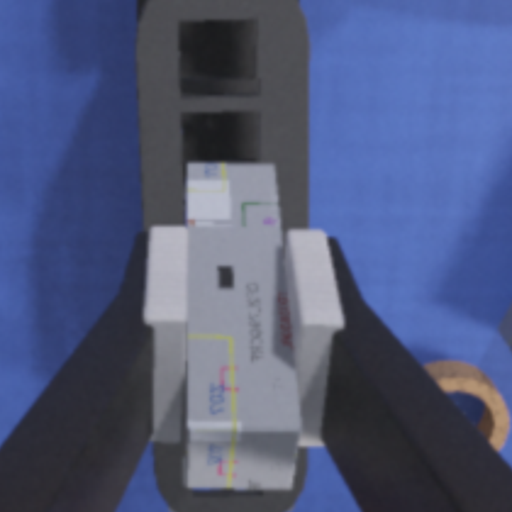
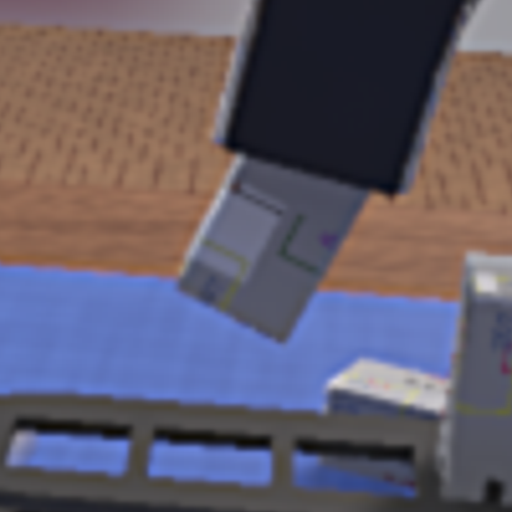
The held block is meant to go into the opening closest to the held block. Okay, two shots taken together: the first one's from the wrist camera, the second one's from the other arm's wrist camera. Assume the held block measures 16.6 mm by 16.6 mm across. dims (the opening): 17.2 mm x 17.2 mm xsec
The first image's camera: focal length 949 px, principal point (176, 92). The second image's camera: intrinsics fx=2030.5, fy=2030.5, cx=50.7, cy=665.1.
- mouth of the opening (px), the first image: (220, 149)
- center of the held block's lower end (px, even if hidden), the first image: (228, 193)
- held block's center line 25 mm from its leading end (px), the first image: (233, 293)
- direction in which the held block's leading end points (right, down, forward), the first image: [0.01, -0.62, 0.79]
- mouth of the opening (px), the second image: (210, 455)
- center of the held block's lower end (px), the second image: (234, 298)
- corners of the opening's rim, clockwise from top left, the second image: (154, 426), (272, 435), (270, 484), (146, 475)
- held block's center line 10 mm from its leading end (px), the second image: (269, 235)
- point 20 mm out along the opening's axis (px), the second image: (221, 320)
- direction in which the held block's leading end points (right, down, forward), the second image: [-0.42, 0.76, 0.50]
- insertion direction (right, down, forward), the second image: [-0.03, 0.87, 0.50]
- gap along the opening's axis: 22.9 mm
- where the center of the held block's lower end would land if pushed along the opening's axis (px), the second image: (221, 453)
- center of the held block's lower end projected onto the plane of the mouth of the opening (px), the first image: (224, 155)
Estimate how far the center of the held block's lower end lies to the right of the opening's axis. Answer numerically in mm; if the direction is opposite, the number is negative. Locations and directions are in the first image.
0.7
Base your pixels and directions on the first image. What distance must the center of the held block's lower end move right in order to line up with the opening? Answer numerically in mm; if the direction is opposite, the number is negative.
-0.7
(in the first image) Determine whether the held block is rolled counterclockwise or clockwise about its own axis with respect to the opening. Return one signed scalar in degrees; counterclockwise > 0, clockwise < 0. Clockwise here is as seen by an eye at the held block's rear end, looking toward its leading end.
-3
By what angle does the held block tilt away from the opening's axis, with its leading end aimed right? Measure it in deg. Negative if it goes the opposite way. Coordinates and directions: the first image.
2
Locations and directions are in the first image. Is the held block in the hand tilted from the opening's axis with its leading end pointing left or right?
right
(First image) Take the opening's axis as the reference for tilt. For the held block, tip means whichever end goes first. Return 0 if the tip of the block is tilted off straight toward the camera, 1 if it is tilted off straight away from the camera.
0
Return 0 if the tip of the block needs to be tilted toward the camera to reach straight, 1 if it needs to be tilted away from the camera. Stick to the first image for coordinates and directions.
1
